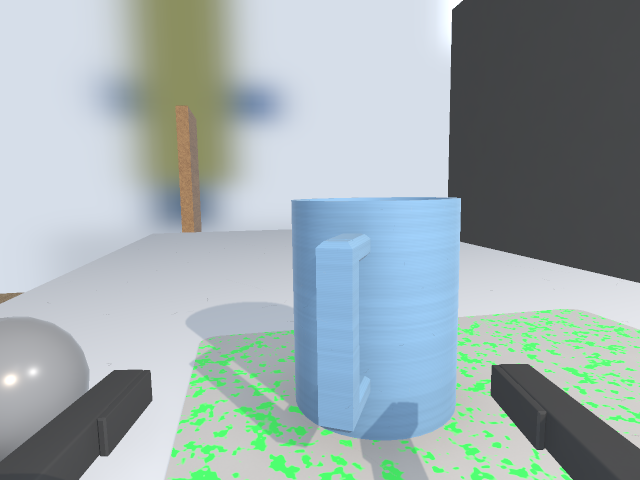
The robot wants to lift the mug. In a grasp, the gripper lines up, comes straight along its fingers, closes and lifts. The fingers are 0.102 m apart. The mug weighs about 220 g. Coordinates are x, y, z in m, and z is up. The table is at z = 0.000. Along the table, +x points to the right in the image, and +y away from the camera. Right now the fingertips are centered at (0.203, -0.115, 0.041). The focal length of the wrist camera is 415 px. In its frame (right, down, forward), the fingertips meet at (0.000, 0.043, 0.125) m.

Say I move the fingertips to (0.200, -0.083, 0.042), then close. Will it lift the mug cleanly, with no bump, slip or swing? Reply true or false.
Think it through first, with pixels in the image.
Open fingertips: (178, 342) and (447, 338)
Their height above the table: 0.042 m
Way in: clear.
The fingers overlap it by 0.024 m from their tips.
Width at the pads: 0.014 m
Once gripped, the pads press on it head-on.
Weight: about 220 g
Center of mass: (371, 315)
The pads can hold that.
Answer: true
